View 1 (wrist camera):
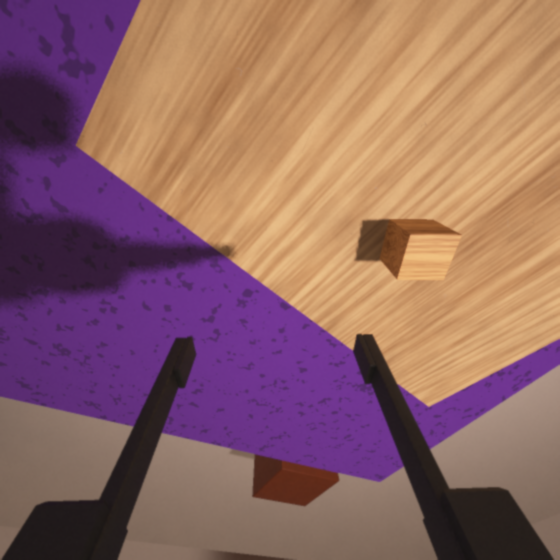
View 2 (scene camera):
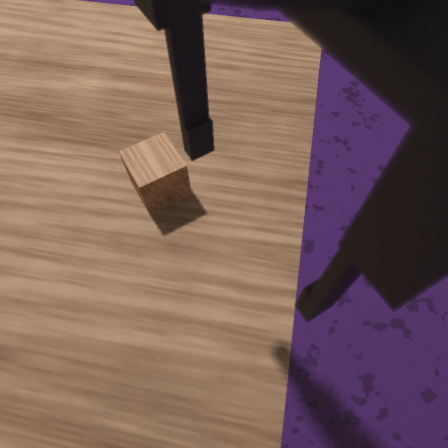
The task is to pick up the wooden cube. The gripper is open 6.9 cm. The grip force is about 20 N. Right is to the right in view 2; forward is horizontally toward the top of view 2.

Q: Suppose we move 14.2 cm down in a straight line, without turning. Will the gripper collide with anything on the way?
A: Yes
